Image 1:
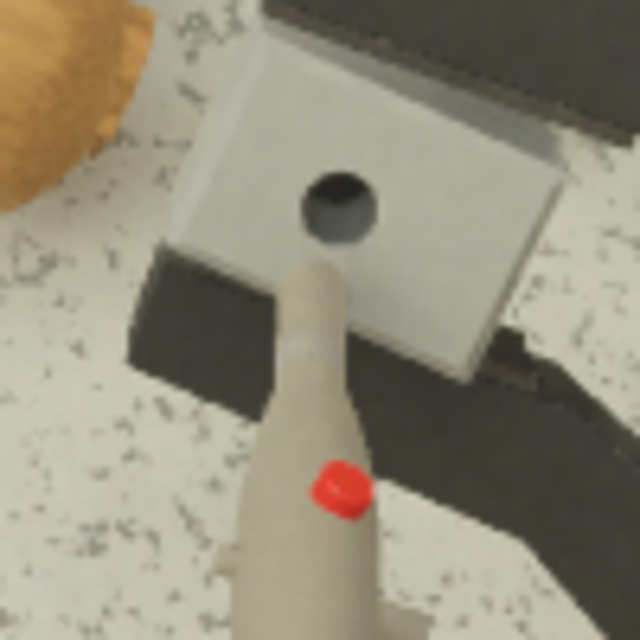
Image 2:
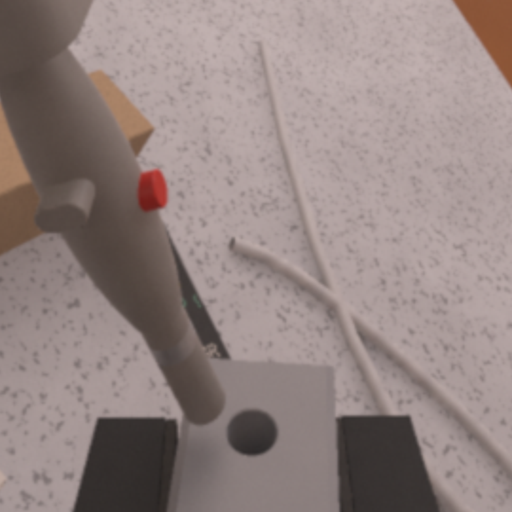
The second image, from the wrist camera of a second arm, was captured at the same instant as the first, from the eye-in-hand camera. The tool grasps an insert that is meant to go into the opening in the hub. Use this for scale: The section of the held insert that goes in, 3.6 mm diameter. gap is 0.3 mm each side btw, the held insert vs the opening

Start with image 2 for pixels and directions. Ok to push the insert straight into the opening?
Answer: No. Swing the insert's rear end 18.7 deg to the right and 5.6 deg further from the camera, pivoting on its tip. Shift the insert 3.7 mm to the right. Then guide it straight in.
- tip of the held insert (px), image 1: [313, 285]
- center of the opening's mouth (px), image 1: [339, 210]
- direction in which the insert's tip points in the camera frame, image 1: [0.01, -0.46, 0.89]
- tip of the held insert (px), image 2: [205, 404]
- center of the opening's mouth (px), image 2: [251, 431]
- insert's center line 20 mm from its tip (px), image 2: [111, 220]
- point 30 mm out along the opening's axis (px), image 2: [253, 100]
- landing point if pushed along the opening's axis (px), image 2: [205, 430]
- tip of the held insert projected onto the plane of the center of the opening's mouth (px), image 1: [312, 273]

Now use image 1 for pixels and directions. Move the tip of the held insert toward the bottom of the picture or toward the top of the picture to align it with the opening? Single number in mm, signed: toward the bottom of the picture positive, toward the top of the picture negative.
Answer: -3.4

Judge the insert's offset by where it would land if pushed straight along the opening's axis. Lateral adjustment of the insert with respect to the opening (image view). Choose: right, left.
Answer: Right
